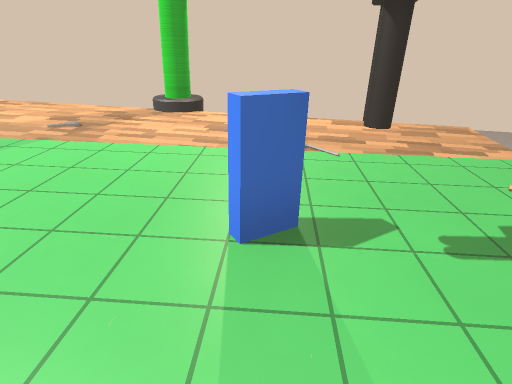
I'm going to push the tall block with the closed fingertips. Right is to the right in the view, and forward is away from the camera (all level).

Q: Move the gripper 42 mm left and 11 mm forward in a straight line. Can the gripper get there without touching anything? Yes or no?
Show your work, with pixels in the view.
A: Path of the gripper's tip: (376, 123) to (289, 117)
Height above the table: 71 mm to 71 mm
After 32 mm, a finger hits the tall block at (306, 92).
Answer: No
